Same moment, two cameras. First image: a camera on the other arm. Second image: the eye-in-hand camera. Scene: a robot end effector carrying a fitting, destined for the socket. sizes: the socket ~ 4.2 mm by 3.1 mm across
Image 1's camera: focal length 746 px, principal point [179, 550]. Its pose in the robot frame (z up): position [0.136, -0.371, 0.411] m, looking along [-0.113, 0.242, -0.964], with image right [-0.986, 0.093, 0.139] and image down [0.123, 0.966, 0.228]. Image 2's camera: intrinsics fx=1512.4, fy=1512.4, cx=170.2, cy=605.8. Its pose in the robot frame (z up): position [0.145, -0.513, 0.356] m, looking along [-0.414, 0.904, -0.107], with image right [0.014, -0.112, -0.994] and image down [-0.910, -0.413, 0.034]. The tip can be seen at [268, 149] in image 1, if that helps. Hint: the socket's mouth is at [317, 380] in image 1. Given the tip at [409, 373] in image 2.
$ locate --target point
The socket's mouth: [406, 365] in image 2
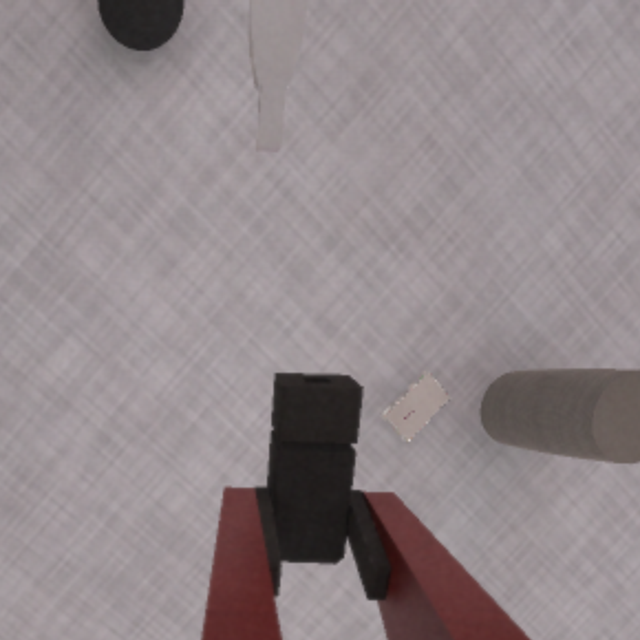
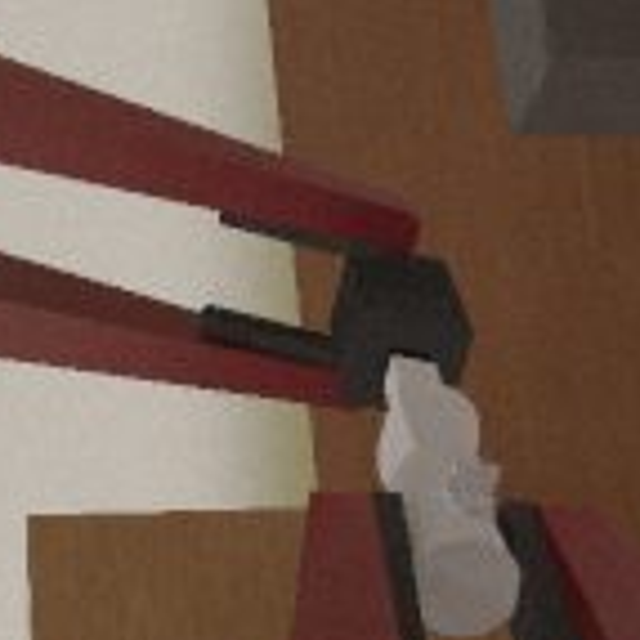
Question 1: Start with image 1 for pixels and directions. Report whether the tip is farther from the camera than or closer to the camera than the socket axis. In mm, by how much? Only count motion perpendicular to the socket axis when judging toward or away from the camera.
Closer, 6 mm

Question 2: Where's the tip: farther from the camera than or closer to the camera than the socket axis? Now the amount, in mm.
Closer, 6 mm

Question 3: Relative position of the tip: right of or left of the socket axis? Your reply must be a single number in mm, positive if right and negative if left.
-8

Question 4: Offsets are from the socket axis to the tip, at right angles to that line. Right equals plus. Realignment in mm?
8 mm

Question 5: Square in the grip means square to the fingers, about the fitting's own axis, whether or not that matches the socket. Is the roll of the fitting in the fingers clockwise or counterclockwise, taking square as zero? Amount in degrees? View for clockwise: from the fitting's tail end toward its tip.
Can't tell exactly from this view: probably between 23.0 deg clockwise and 6.0 deg counterclockwise. A closer look or another angle would help.

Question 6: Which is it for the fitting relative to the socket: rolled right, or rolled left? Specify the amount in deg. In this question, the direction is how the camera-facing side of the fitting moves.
Unclear from this view: somewhere between 5.0 deg left and 25.0 deg right. I'd look again from closer, or from another side.
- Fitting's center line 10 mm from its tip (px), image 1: [275, 44]
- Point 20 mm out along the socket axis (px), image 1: [332, 212]
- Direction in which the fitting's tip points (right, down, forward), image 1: [-0.03, 0.93, 0.37]
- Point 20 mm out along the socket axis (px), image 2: [428, 446]
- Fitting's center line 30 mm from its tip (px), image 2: [452, 539]
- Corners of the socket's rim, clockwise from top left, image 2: [390, 347], [431, 355], [422, 384], [382, 375]
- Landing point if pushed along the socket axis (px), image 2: [383, 276]
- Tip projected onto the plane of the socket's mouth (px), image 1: [254, 384]
